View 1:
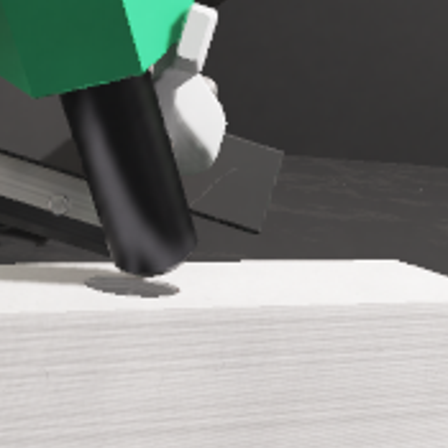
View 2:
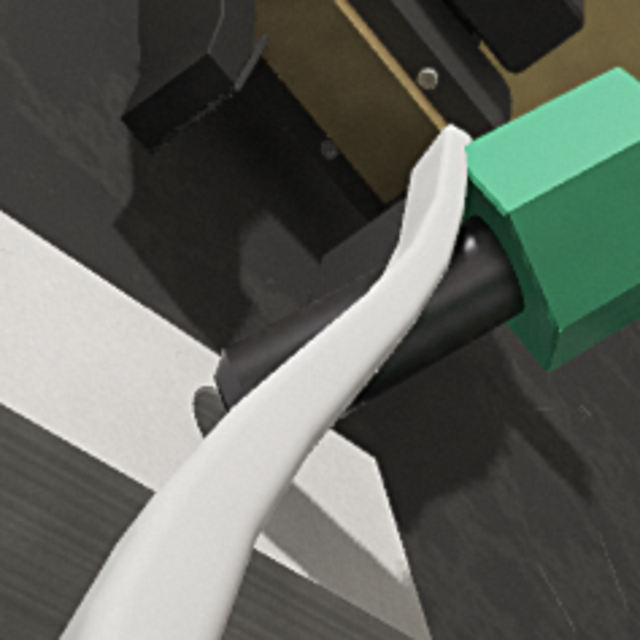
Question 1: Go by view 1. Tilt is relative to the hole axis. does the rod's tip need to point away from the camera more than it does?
no
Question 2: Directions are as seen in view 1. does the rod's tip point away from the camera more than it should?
yes
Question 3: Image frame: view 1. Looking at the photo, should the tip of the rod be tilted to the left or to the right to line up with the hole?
To the left.
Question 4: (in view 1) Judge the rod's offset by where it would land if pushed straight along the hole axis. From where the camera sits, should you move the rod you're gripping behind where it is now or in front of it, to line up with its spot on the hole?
In front
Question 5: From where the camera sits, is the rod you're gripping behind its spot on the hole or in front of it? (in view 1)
Behind
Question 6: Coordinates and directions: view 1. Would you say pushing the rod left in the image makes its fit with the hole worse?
No
